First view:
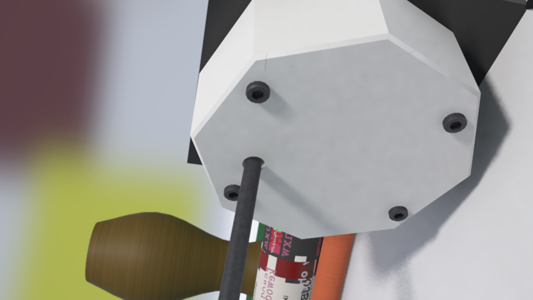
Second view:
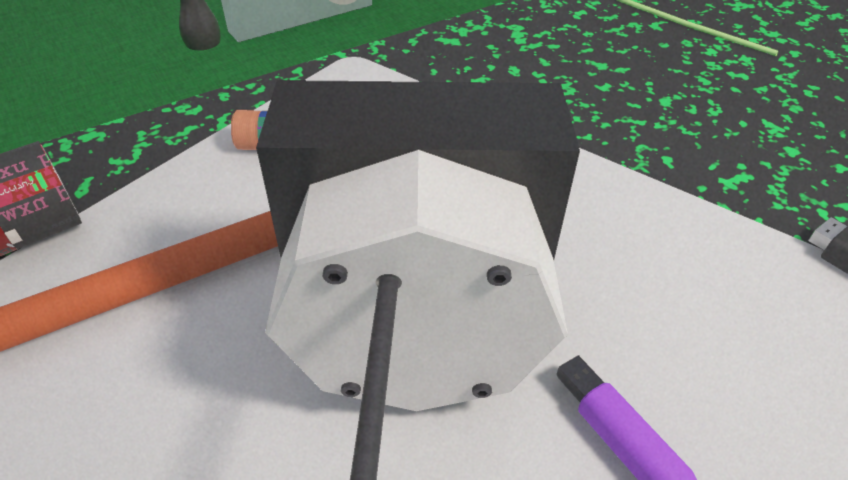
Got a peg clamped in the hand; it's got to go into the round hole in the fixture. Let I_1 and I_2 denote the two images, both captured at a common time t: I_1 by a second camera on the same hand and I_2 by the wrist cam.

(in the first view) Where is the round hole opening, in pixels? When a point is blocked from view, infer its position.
[253, 164]
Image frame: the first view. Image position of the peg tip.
[253, 165]
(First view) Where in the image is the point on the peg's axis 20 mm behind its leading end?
[241, 229]
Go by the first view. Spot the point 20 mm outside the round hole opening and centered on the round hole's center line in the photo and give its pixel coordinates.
[252, 227]
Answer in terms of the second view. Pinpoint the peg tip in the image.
[388, 283]
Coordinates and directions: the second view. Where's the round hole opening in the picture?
[388, 282]
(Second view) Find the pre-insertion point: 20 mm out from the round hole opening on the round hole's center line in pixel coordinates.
[384, 358]
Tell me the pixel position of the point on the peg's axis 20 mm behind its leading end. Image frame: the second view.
[379, 352]
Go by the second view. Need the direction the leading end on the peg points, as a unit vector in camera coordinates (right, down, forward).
[0.04, -0.63, 0.77]
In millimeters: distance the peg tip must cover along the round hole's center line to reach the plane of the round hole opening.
0.4 mm
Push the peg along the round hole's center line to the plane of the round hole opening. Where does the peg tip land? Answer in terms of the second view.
[388, 282]
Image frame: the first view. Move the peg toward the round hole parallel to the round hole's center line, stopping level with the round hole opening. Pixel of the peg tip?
[253, 164]
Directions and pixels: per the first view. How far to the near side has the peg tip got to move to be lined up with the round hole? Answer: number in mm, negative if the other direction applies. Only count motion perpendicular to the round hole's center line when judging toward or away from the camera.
0.0
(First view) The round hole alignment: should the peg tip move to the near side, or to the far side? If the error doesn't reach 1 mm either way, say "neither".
neither
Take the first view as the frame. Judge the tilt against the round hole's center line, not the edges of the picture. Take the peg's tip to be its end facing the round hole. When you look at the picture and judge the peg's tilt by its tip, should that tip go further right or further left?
The tip should go further left.
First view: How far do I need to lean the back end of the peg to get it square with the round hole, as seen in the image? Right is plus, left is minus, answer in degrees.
7°
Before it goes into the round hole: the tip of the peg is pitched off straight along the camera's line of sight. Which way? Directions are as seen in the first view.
Toward the lens
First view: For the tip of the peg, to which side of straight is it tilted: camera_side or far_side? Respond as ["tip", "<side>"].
["tip", "camera_side"]
